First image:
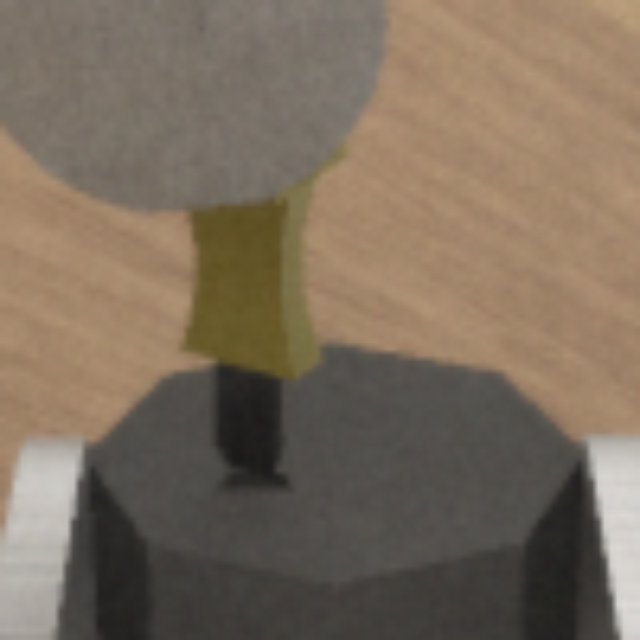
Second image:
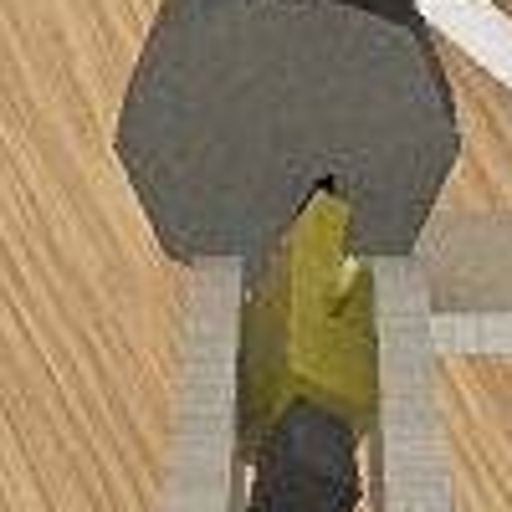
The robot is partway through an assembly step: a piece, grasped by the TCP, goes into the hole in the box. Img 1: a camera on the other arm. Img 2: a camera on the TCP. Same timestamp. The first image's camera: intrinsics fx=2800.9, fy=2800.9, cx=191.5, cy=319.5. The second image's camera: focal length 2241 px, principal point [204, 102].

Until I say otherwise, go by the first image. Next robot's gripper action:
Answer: Roll the piece 30° counterclockwise, as seen from its tail end. Move the piece 1 mm to the near side. Then push it straight in.
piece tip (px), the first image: [254, 469]
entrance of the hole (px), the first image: [255, 481]
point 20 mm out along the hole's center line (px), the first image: [249, 193]
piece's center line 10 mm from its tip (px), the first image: [250, 328]
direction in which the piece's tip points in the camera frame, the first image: [0.03, 0.90, 0.43]
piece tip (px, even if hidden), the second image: [311, 198]
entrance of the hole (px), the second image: [325, 196]
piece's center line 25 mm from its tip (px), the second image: [308, 319]
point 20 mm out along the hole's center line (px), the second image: [327, 289]
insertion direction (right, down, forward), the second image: [0.04, -0.36, 0.93]
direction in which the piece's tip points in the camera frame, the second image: [0.06, -0.36, 0.93]
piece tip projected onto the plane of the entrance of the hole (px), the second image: [311, 197]
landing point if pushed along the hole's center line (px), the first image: [254, 471]

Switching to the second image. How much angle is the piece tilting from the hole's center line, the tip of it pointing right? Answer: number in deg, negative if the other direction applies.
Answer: 1

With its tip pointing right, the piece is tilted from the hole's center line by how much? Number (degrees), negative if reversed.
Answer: 1
